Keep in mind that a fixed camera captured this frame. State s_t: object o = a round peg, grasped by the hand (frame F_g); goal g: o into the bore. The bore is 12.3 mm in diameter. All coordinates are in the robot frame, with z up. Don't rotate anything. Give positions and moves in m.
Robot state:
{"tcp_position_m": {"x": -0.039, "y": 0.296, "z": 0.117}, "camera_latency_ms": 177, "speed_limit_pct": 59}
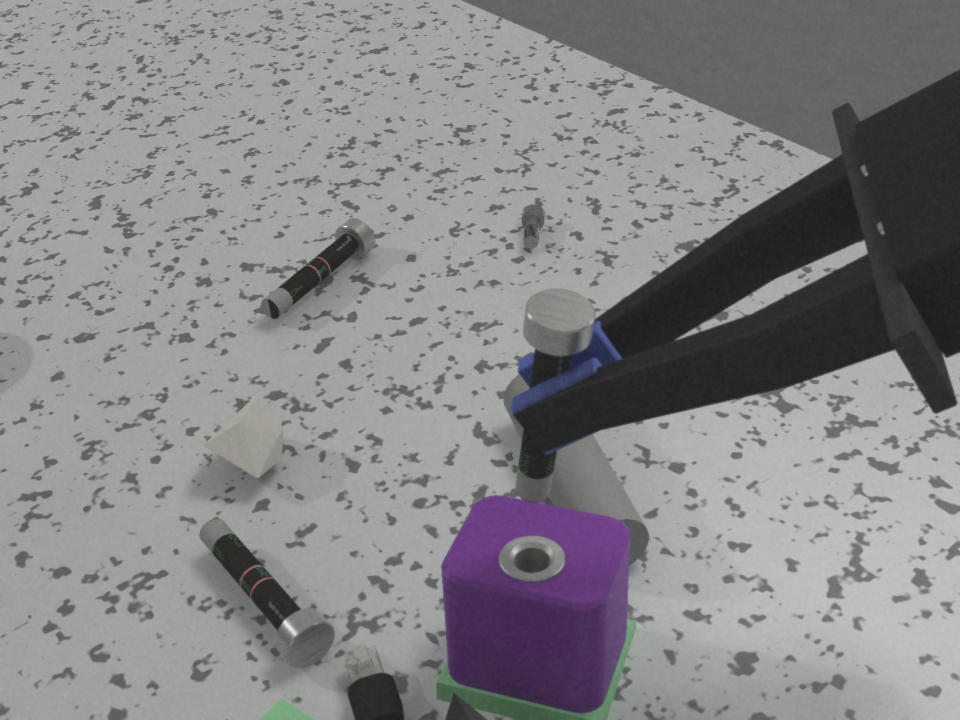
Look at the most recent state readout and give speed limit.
59%
